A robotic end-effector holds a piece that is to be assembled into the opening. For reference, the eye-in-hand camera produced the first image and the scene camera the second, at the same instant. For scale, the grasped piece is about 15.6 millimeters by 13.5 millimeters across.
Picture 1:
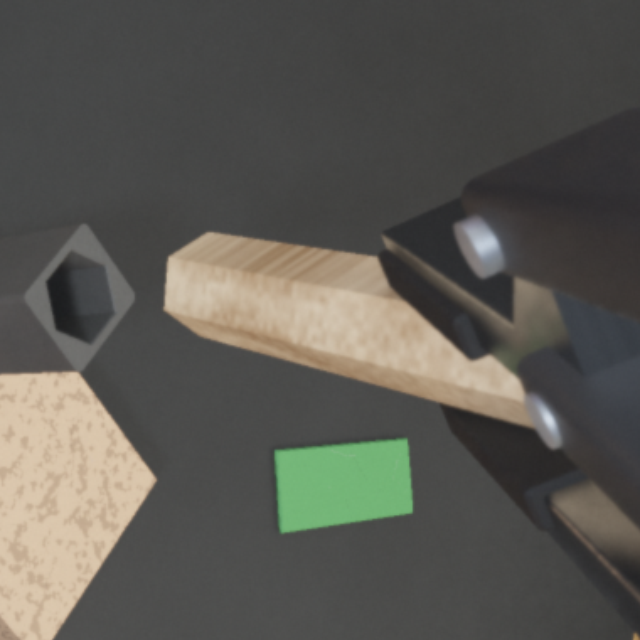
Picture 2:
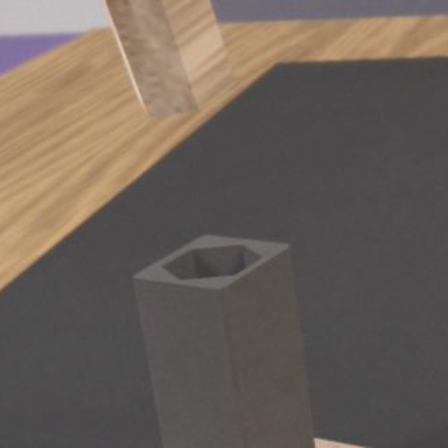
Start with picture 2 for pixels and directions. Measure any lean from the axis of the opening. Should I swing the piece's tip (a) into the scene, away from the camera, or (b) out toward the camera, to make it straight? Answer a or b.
b

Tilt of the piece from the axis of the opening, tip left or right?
Right

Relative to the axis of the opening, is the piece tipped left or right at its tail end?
Left

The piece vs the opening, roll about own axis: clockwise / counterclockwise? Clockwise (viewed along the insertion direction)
Clockwise

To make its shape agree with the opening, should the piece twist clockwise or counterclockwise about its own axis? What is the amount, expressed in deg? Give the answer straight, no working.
Counterclockwise, 12°
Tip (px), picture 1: (204, 284)
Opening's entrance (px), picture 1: (81, 297)
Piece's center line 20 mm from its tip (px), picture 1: (293, 303)
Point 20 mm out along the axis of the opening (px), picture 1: (170, 287)
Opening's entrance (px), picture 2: (212, 260)
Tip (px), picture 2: (185, 89)
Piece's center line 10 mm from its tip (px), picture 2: (164, 27)
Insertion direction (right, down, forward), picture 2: [0.09, 0.90, 0.43]
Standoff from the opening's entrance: 27 mm
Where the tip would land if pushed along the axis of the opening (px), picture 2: (212, 261)
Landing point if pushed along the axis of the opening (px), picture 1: (81, 297)
